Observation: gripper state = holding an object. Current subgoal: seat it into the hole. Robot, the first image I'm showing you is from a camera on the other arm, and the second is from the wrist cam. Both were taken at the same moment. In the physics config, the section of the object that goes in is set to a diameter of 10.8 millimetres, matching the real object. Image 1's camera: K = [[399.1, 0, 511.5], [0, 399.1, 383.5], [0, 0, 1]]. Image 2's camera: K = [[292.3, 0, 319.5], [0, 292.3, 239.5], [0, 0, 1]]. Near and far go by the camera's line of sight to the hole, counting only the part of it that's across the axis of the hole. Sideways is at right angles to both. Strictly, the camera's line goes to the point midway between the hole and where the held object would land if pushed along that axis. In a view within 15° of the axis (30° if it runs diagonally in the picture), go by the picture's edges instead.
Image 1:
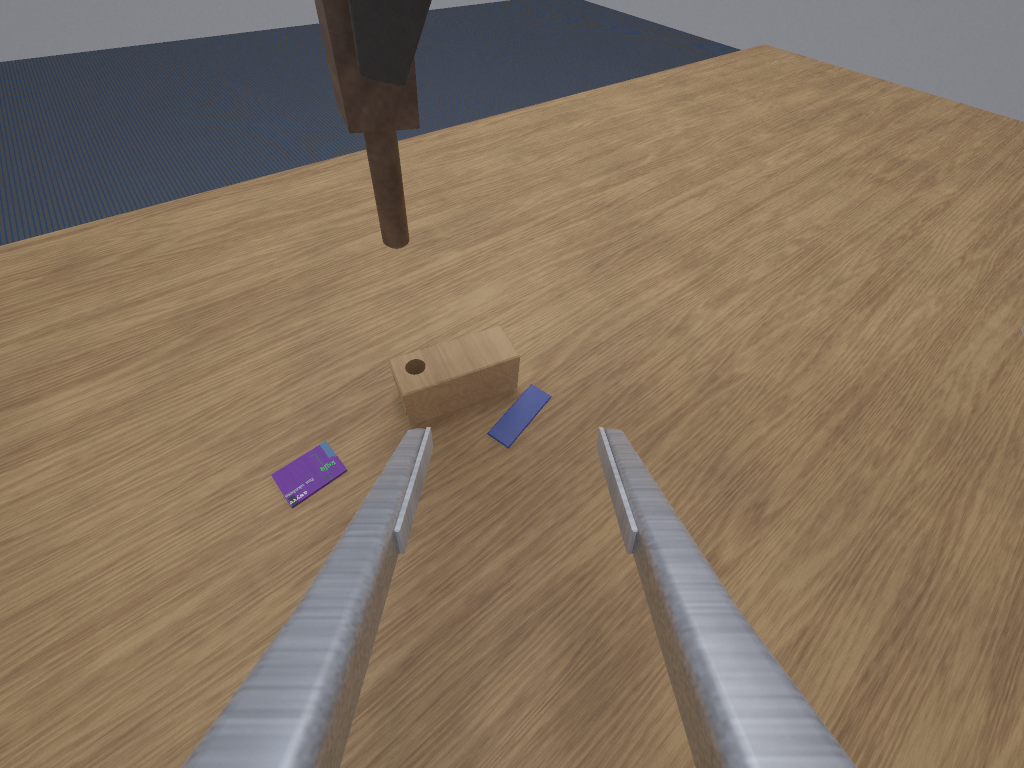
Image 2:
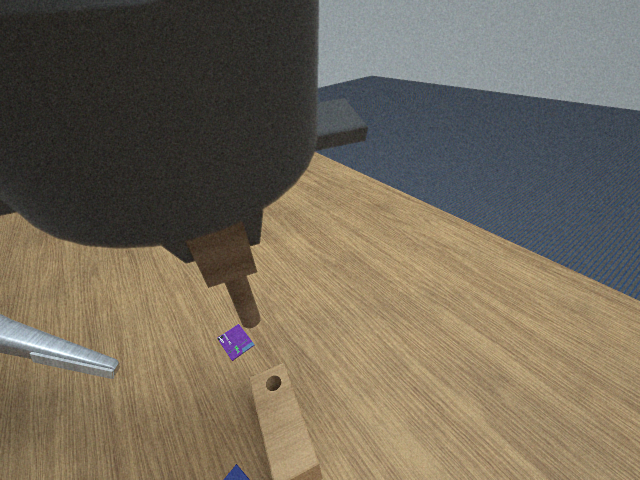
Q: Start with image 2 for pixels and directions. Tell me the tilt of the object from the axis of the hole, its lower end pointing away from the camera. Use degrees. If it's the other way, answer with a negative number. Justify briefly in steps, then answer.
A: Lower end at [251, 321]
50 mm back along its center line: [227, 258]
If it were straight, that would be at [228, 254]
The difference has a component of 3.3 px toward the camera
At about 1.33 px/mm, that's 3.3 / 1.33 = 2.5 mm
Its back end leans asin(2.5 / 50) = 3° that way, so its lower end points away from the camera
Final answer: 3
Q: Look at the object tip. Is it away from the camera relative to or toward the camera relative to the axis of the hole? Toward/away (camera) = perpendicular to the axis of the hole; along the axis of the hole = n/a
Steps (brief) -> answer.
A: Image 2: lower end at [251, 321], hole at [273, 383]
Image 1: lower end at [396, 243], hole at [415, 366]
Let g be the gap along the axis, d the offset away from image 2's camera, and s the offset to the right in image 2
s ≈ -0.2 mm
In image 2 it looks 34.5 mm out along the axis: 0.48 g + 0.88 d = 34.5
In image 1 it looks 51.5 mm out along the axis: 0.64 g - 0.13 d + 0.76 s = 51.5
Solving: g = 79.8 mm, d = -4.3 mm
Final answer: Toward
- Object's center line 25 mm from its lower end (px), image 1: [387, 183]
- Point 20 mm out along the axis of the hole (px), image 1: [409, 343]
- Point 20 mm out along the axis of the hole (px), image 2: [268, 369]
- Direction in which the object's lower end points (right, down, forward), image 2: [0.06, 0.75, 0.66]
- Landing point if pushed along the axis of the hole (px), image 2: [275, 388]
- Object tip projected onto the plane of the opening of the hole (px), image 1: [422, 364]
